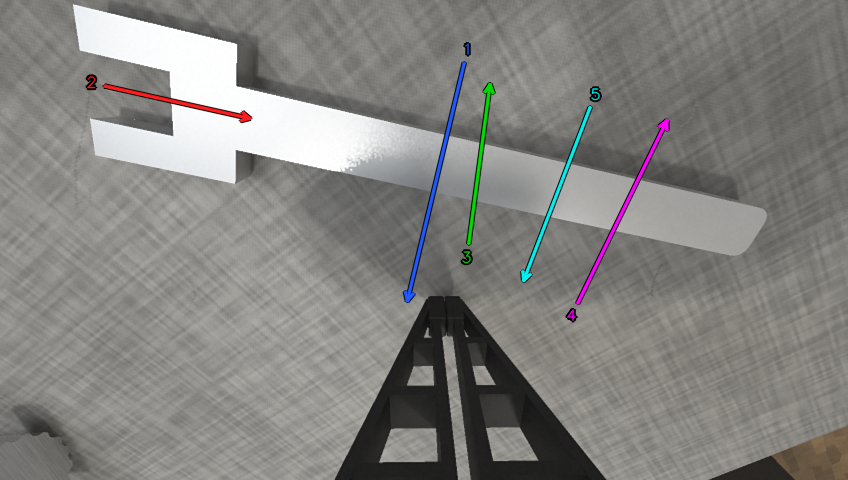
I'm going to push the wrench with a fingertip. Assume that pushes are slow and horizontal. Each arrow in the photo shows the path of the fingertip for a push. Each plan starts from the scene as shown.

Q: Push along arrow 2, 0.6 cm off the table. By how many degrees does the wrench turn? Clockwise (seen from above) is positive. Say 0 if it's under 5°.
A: 0

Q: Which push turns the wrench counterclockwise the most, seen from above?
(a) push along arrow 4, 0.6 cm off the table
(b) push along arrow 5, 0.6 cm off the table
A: (a)
